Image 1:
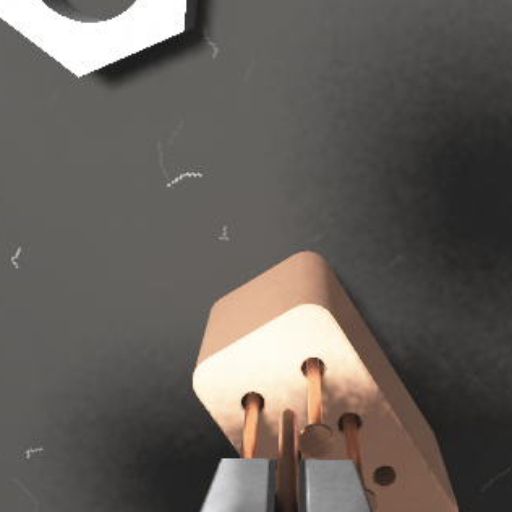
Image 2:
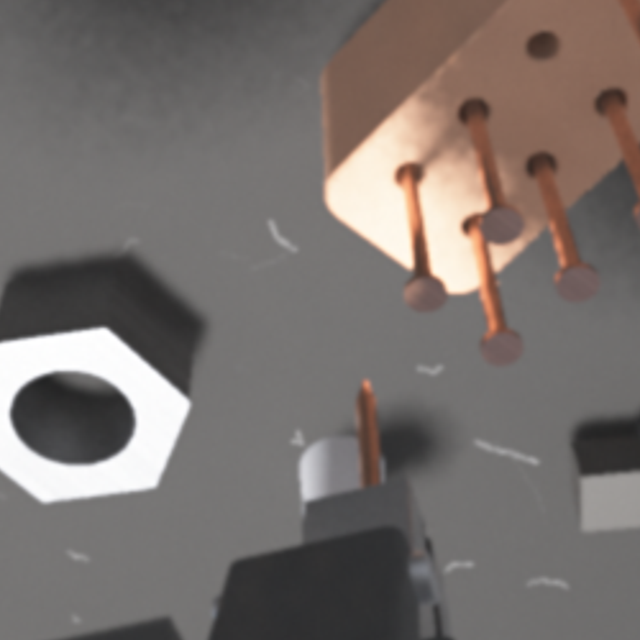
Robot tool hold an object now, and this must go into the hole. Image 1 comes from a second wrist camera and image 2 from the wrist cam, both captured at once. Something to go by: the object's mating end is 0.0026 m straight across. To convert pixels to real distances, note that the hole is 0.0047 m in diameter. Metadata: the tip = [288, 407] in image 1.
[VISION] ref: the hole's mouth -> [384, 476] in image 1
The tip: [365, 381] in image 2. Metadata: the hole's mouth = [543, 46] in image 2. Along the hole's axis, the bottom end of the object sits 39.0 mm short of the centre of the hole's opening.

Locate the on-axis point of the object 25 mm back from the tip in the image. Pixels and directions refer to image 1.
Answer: [287, 492]

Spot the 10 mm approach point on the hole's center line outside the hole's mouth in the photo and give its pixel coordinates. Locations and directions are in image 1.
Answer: [389, 502]

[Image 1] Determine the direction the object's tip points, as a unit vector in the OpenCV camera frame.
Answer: [0.01, -0.34, 0.94]

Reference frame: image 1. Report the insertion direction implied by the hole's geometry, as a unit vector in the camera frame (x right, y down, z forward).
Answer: [0.01, -0.35, 0.94]

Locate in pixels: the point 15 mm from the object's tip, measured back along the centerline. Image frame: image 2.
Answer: [369, 462]

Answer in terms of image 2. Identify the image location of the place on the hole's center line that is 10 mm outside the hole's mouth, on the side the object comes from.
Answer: [555, 78]

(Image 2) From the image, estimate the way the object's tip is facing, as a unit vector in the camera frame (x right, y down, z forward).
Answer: [0.02, -0.54, 0.84]

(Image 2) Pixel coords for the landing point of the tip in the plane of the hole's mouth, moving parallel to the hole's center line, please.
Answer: [353, 218]

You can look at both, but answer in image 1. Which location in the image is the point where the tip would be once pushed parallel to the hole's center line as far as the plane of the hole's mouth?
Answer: [289, 320]

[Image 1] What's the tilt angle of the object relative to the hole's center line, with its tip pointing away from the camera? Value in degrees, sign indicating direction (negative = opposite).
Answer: 1

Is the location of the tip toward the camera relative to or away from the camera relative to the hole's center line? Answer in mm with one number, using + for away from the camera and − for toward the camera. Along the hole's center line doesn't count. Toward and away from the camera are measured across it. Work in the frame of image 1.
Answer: -36.0

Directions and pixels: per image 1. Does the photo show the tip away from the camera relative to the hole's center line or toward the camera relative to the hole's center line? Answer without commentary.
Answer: toward

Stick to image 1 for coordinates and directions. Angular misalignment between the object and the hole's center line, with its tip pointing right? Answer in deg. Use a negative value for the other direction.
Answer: 0

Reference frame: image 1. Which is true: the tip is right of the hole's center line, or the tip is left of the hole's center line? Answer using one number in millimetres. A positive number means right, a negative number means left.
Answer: -15.2

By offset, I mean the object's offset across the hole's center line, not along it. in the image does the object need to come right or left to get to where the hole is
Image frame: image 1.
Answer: right
